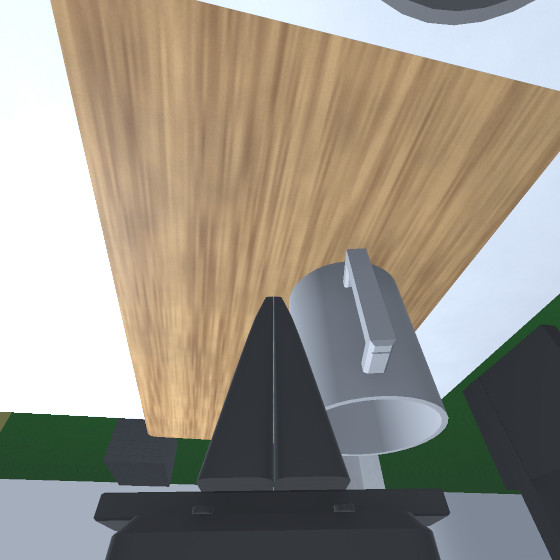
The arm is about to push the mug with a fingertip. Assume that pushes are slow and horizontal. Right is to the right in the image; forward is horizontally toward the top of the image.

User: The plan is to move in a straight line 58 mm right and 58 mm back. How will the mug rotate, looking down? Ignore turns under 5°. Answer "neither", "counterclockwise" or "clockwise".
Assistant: clockwise

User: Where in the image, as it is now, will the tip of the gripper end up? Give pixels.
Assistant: (376, 368)
